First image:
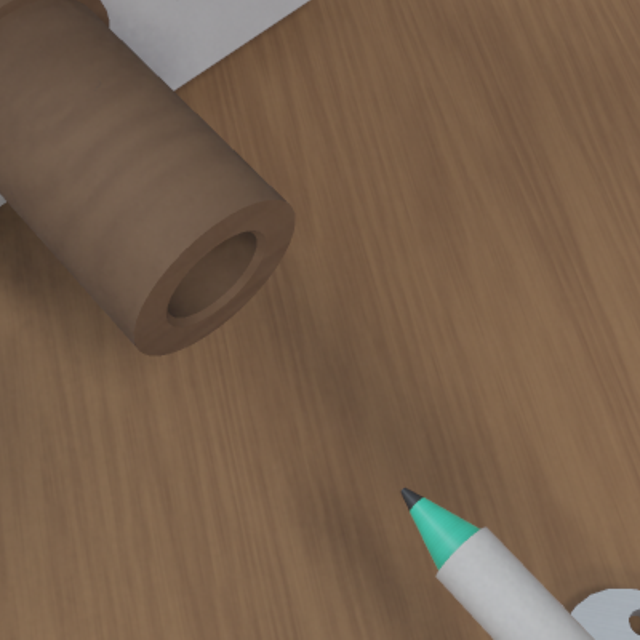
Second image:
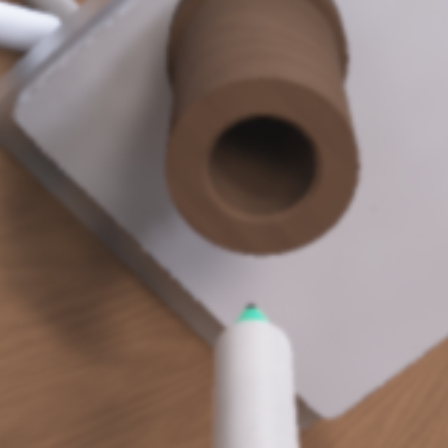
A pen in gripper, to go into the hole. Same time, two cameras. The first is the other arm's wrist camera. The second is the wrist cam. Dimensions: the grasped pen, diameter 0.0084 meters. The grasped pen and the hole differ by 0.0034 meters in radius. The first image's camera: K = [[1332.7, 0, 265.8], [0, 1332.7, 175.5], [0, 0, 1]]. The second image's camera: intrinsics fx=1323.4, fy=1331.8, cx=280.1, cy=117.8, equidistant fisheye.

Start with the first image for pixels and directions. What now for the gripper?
It's lined up and straight, so guide it straight in.
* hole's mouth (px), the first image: (217, 279)
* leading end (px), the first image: (402, 489)
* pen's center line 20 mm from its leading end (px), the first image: (523, 617)
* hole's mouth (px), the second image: (262, 169)
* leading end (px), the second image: (251, 306)
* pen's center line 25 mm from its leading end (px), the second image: (254, 432)
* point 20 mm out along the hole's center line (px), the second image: (265, 235)
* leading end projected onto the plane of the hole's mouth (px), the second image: (248, 175)
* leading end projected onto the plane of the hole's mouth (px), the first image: (213, 290)

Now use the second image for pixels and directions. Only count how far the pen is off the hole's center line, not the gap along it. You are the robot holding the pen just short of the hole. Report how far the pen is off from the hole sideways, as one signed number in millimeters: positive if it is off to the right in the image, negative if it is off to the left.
-2 mm

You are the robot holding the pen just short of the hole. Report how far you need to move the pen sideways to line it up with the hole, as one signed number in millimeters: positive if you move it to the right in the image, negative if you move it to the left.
+2 mm
